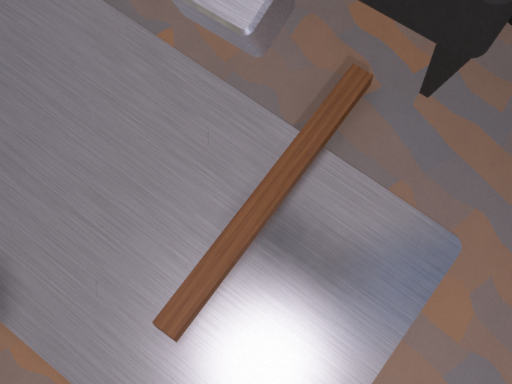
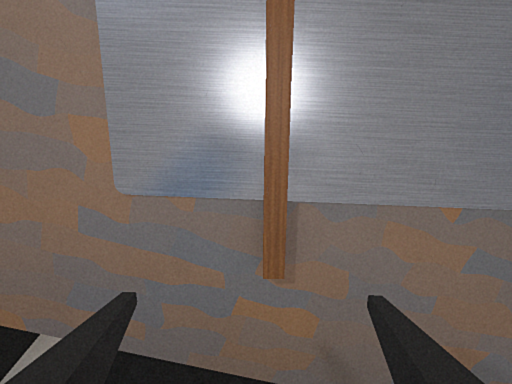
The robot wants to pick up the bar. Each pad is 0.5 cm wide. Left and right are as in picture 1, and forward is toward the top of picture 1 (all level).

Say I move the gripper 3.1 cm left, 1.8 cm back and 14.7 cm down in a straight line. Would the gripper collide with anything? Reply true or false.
false
